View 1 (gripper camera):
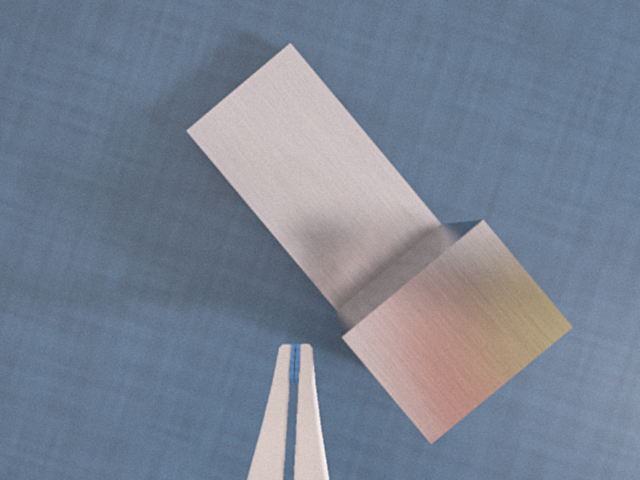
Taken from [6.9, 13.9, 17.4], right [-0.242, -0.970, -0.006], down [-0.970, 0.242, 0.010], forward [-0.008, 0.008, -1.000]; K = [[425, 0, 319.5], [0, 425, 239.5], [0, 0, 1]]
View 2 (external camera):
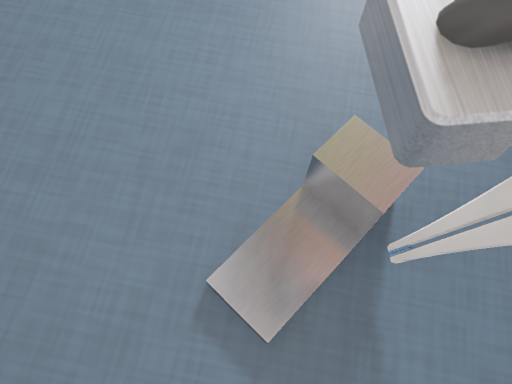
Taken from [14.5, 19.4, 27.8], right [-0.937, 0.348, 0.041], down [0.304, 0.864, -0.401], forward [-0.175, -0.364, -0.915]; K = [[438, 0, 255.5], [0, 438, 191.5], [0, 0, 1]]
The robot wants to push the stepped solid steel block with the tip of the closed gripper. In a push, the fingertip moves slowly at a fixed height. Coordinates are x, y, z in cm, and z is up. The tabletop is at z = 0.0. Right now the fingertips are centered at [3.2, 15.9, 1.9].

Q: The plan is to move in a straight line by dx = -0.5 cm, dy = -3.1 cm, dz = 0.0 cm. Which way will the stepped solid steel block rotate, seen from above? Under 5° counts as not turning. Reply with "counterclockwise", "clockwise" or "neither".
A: counterclockwise

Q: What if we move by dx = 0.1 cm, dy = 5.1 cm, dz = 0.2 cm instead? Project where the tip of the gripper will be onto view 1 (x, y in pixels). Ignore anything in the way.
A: [157, 378]

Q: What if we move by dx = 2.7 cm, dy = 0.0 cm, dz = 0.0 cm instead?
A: [279, 275]
